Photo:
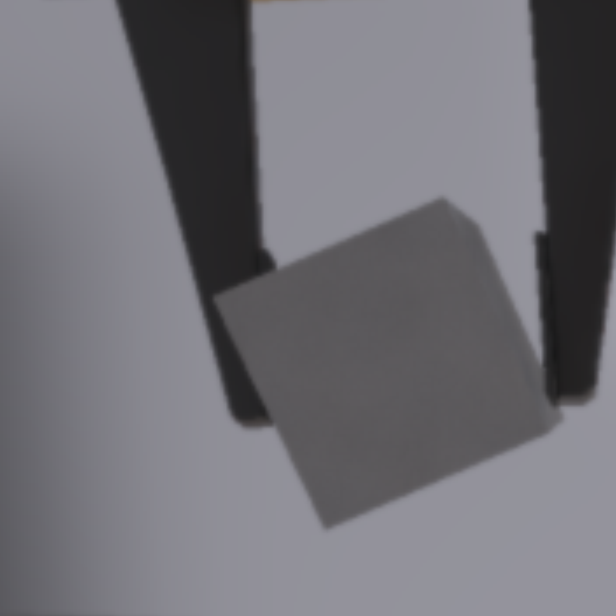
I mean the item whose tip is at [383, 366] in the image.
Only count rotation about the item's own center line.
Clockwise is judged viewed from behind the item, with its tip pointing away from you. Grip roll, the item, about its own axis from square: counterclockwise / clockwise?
clockwise
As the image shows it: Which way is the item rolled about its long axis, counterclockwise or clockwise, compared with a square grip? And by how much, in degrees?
counterclockwise, 19°
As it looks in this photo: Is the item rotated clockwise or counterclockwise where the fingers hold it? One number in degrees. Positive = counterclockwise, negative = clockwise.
19
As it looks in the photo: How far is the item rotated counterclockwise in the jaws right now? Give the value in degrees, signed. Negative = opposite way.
19
